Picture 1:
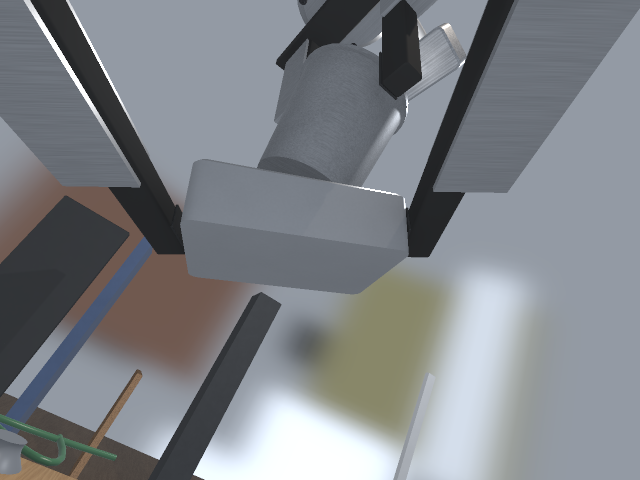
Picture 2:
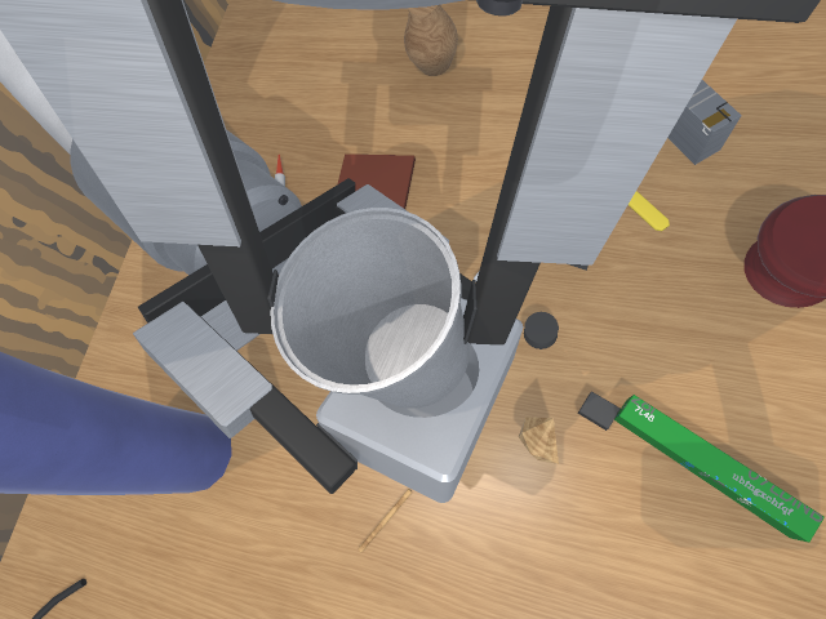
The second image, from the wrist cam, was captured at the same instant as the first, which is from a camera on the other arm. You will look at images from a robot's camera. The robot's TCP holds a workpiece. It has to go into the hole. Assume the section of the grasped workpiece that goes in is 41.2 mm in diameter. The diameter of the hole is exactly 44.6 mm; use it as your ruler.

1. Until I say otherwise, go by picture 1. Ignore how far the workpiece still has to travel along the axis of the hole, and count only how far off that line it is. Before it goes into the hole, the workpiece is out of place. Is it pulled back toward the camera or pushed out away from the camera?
Pulled back
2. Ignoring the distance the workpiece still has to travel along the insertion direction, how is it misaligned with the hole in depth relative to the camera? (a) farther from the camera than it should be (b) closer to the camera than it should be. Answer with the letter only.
b
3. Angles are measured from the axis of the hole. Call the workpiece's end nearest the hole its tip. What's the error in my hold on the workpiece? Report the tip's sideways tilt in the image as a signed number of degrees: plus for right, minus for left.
-22.1°
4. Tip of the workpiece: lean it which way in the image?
Right
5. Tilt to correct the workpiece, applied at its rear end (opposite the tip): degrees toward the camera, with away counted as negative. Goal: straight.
-2.4°
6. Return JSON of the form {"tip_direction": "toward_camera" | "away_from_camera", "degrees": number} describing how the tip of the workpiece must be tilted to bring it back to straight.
{"tip_direction": "toward_camera", "degrees": 2.4}
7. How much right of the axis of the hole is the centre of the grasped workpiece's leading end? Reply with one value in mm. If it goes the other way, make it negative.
1.5
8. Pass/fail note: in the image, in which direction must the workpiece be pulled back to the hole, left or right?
Left
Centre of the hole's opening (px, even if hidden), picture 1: [296, 210]
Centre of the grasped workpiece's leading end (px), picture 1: [301, 191]
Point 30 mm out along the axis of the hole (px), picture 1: [300, 151]
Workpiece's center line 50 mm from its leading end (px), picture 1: [347, 107]
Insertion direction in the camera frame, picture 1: [-0.03, 0.91, -0.40]
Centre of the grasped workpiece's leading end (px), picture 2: [414, 353]
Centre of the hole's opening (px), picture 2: [421, 365]
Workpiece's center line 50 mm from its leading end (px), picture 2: [369, 303]
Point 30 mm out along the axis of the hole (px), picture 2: [422, 317]
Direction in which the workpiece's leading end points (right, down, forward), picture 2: [0.25, 0.35, 0.90]
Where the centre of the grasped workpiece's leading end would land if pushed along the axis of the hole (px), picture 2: [414, 364]
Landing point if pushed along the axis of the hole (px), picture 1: [300, 207]
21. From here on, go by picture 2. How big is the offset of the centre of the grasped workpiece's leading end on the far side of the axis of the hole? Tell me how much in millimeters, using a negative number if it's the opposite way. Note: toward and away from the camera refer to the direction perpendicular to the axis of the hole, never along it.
0.1
